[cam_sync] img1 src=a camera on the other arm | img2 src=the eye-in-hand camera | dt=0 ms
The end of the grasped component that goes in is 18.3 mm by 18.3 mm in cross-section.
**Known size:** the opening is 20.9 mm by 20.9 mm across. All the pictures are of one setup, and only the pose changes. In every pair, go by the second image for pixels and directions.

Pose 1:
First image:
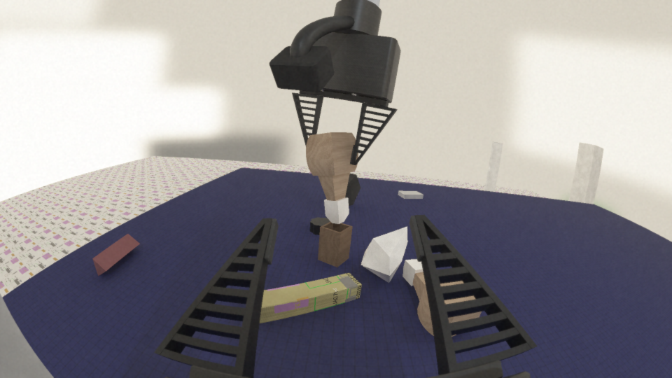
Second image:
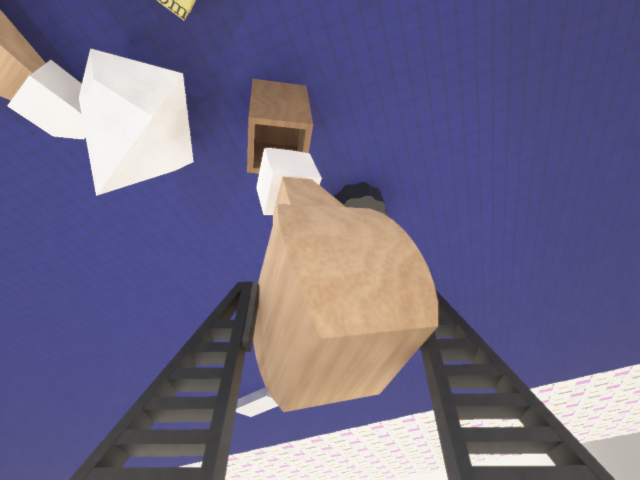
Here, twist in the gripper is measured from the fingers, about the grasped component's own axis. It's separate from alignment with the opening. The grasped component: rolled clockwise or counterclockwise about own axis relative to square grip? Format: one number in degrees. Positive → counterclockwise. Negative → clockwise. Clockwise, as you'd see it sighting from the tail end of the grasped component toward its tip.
-19
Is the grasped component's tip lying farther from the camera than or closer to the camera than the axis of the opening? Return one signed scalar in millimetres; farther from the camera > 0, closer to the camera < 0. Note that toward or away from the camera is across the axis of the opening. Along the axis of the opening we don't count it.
2.0
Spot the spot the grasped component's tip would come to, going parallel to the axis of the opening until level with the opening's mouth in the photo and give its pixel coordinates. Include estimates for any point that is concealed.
[278, 153]
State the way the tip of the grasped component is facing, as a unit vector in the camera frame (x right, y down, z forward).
[-0.28, -0.69, 0.67]

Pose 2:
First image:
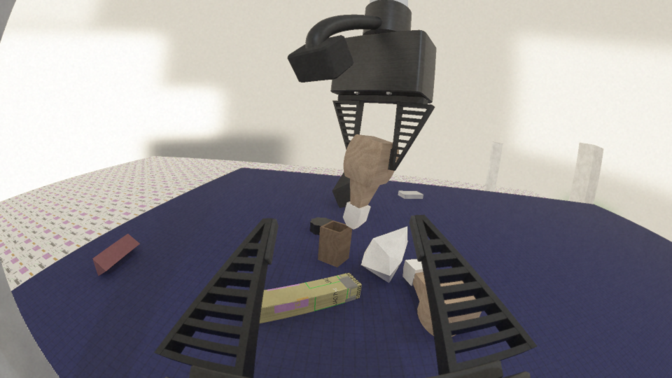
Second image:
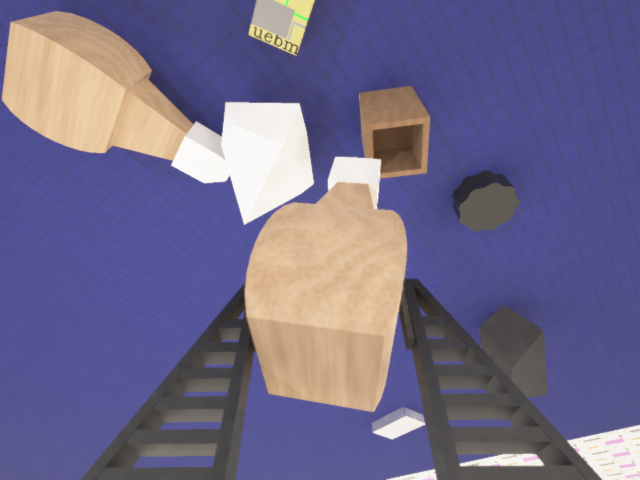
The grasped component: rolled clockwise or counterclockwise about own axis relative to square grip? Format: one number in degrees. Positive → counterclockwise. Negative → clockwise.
0
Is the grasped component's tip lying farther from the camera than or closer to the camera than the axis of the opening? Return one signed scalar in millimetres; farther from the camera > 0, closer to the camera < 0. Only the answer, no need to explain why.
1.0
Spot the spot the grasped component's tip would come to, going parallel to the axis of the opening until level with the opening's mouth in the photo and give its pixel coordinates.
[358, 163]
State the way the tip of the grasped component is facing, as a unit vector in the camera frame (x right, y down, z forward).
[0.19, -0.65, 0.74]

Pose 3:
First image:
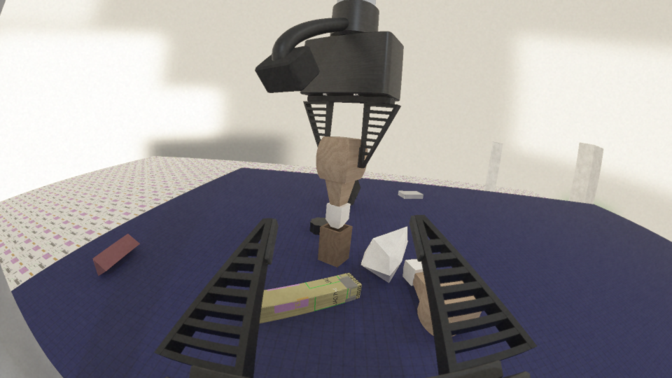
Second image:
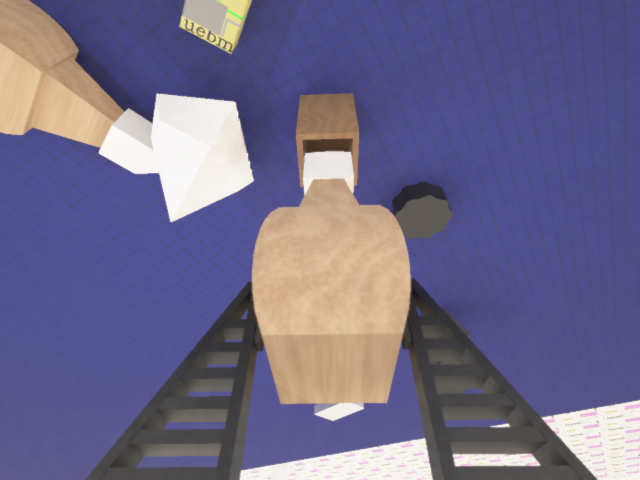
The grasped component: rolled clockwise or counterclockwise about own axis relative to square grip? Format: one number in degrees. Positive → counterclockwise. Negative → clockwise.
0
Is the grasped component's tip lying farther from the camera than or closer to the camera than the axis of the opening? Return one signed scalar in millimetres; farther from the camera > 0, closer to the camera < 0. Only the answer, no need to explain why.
0.0
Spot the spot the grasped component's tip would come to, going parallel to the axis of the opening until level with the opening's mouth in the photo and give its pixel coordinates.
[328, 161]
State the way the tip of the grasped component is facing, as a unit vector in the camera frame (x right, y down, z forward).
[0.00, -0.69, 0.73]

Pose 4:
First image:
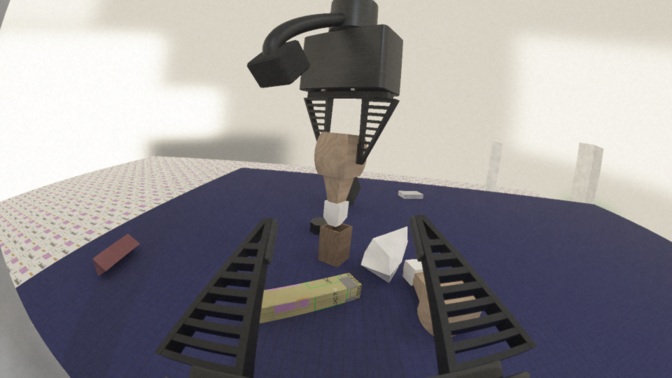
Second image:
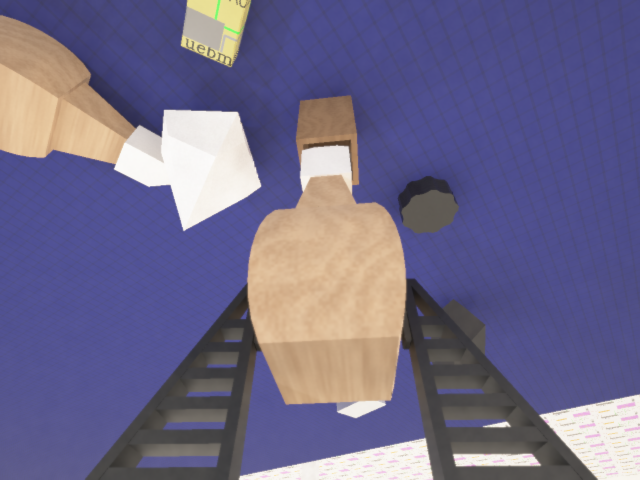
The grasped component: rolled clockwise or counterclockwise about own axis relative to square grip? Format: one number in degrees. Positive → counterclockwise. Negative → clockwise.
3
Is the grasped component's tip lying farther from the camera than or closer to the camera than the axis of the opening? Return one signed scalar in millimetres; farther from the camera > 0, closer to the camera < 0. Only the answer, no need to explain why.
-6.0
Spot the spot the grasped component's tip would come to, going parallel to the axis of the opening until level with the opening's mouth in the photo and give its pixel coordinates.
[326, 151]
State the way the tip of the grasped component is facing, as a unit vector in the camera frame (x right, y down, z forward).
[0.00, -0.71, 0.70]

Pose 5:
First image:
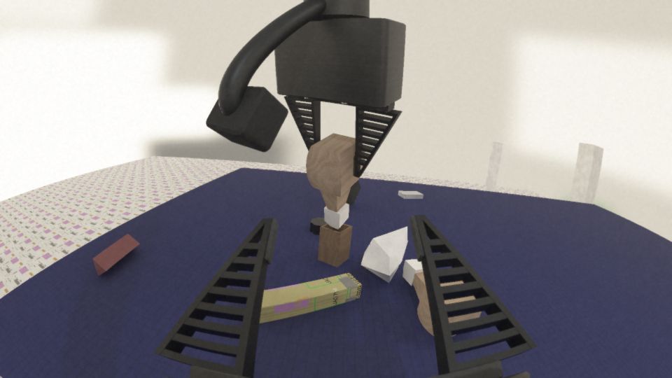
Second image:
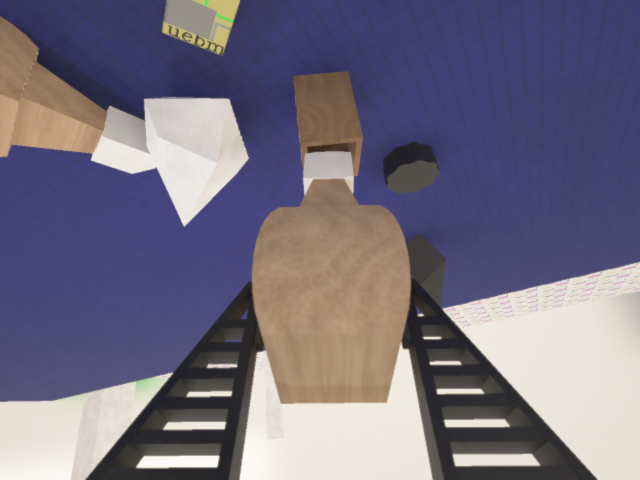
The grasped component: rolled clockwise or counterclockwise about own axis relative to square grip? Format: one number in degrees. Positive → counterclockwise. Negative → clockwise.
0
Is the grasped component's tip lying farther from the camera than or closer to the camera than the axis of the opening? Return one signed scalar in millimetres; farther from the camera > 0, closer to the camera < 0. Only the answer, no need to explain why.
-3.7
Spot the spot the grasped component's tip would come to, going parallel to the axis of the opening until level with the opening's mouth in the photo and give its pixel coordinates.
[327, 155]
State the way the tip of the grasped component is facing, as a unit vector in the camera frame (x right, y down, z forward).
[0.00, -0.69, 0.73]
